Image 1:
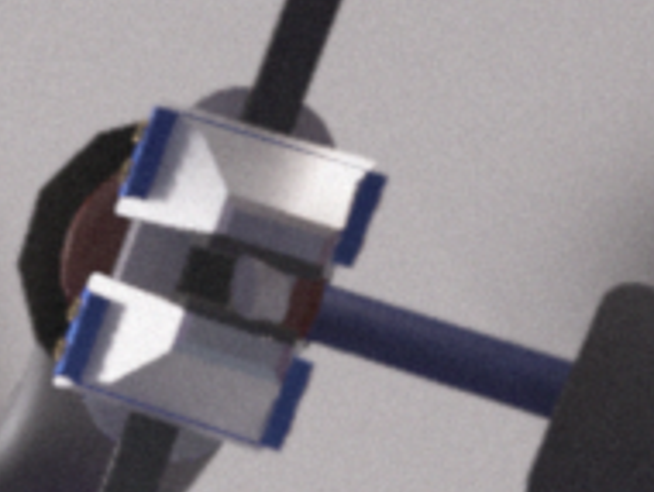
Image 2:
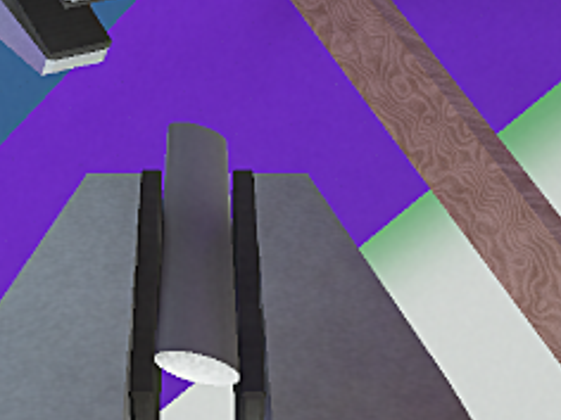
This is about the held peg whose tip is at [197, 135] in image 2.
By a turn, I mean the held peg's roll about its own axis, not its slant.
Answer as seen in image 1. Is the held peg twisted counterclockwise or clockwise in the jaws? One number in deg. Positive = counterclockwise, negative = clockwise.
19
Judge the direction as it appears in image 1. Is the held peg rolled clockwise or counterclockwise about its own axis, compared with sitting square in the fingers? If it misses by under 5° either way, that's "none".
counterclockwise
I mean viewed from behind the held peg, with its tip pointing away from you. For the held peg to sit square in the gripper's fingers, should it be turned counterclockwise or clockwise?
counterclockwise
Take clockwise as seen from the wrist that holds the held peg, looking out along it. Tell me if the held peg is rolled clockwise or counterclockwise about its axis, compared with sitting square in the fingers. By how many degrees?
clockwise, 19°
